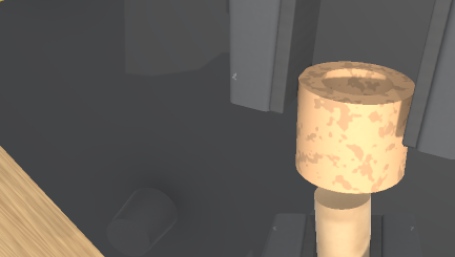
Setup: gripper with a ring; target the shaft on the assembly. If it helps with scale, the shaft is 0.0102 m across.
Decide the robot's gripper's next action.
Tilt the ring's tail end 4.8° left, pivoting on its leading end. Shift the ring 1.4 mm left. Then slide it straight on.
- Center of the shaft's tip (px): (342, 193)
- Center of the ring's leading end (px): (350, 167)
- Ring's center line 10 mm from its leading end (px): (354, 114)
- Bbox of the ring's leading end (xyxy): [295, 142, 404, 194]
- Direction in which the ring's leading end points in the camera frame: [-0.10, 0.85, 0.52]
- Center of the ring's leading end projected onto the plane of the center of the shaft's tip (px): (350, 195)
